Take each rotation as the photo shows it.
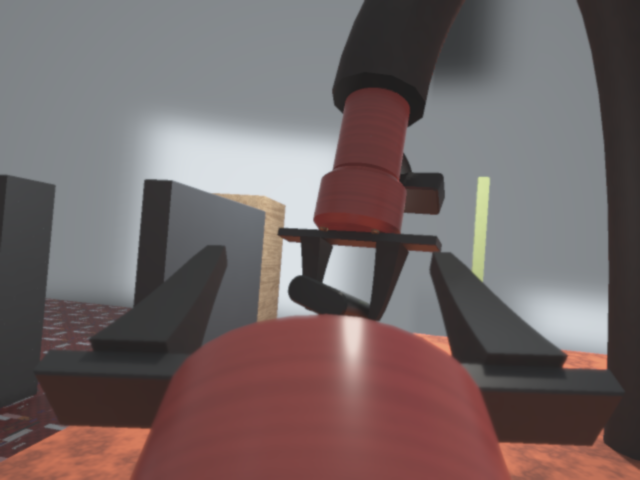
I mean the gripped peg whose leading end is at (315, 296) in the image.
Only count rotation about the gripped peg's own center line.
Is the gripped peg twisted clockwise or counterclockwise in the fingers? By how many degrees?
Clockwise, 16°
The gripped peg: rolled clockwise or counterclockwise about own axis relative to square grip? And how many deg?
Clockwise, 16°
